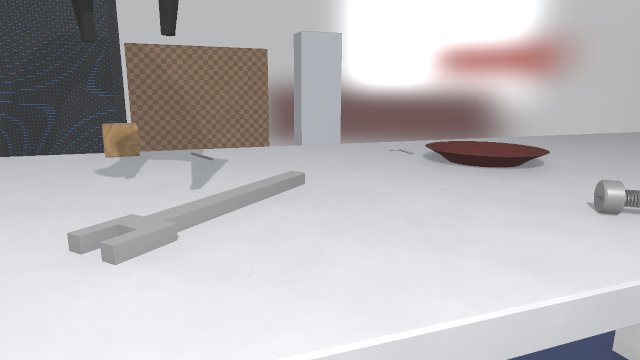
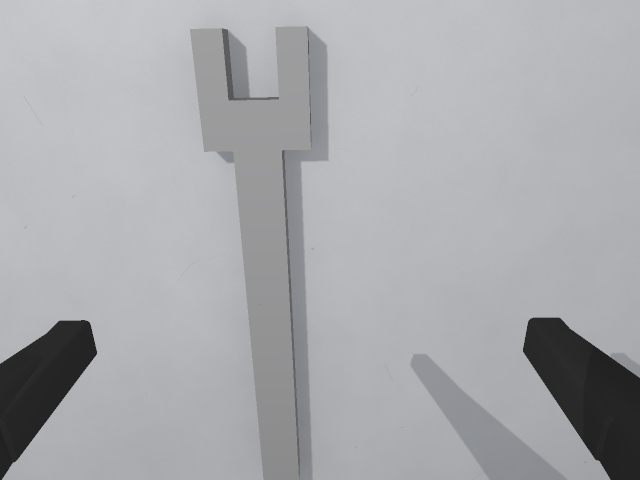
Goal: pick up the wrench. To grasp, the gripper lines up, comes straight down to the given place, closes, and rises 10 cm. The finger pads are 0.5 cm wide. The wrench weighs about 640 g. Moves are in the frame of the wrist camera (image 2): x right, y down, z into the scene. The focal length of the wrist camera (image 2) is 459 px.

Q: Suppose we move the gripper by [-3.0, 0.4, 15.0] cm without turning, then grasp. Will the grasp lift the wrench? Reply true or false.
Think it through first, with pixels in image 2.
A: Open fingertips: [179, 282] and [337, 281]
Their height above the table: 0.5 cm
Way in: clear.
The fingers overlap it by 0.8 cm from their tips.
Width at the pads: 2.1 cm
Once gripped, the pads press on it head-on.
Weight: about 640 g
Center of mass: [268, 280], 0.2 cm horizontally from the middle of where it's gripped
The pads can hold that.
Answer: true
